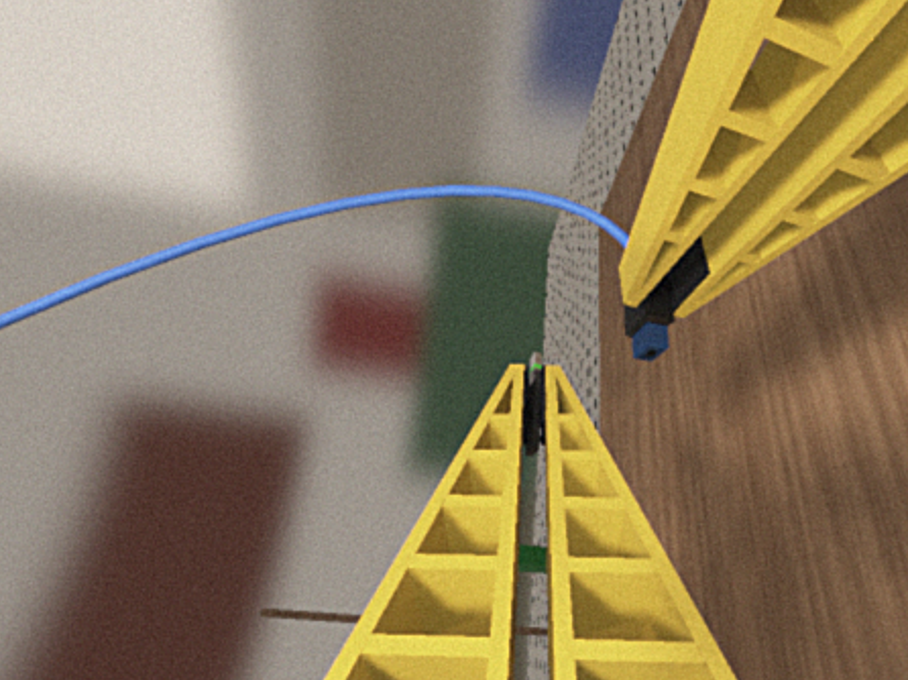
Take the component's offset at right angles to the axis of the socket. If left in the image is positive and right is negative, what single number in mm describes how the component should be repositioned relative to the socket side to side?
-33 mm
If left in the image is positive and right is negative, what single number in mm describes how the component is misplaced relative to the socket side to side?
+33 mm
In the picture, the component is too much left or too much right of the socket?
Too much left
